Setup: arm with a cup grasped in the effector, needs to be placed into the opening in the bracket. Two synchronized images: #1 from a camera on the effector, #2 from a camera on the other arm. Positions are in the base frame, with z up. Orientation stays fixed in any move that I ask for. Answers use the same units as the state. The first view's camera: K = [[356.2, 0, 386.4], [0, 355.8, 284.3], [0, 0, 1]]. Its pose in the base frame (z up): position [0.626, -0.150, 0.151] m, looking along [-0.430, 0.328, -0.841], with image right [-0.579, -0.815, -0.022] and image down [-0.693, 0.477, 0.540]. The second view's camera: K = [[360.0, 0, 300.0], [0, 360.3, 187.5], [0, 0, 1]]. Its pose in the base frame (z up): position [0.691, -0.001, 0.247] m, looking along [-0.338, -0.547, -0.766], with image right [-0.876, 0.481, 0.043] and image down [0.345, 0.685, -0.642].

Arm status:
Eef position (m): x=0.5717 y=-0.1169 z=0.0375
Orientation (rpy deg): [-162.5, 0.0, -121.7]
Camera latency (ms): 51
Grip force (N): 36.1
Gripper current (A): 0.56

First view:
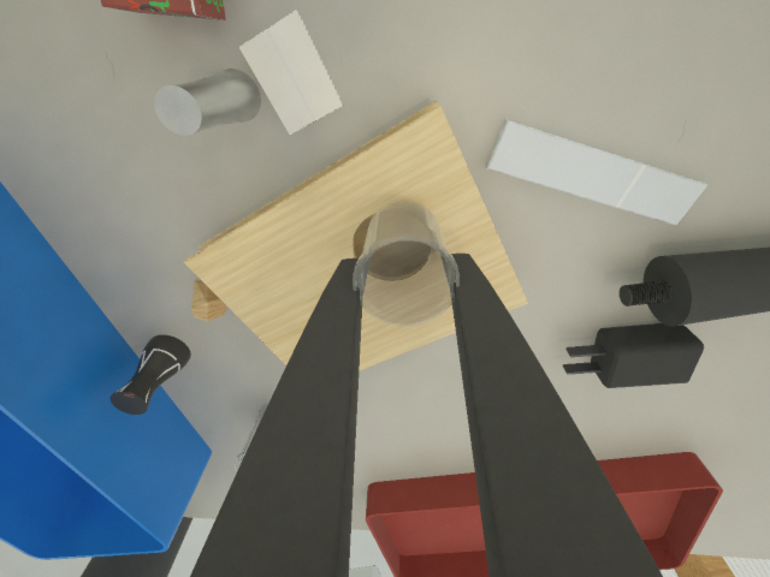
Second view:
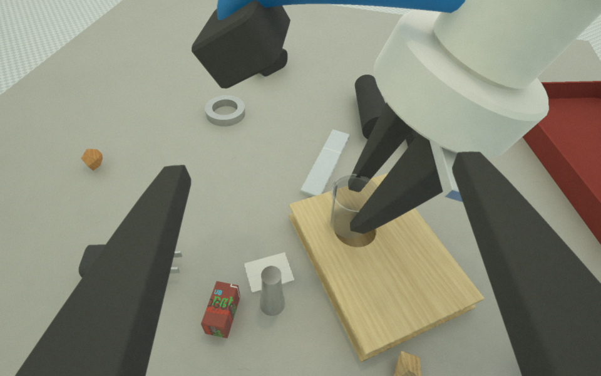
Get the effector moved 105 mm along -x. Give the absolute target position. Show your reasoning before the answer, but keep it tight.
Now at x=0.5717 y=-0.1169 z=0.0375
Move by x=-0.1050 y=0.0000 z=0.0000
x: 0.5717 - 0.1050 = 0.4667
y: -0.1169 + 0.0000 = -0.1169
z: 0.0375 + 0.0000 = 0.0375
Answer: x=0.4667 y=-0.1169 z=0.0375

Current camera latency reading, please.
51 ms

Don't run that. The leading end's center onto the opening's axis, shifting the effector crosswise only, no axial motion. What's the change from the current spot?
x=-0.0015 y=0.0072 z=0.0000
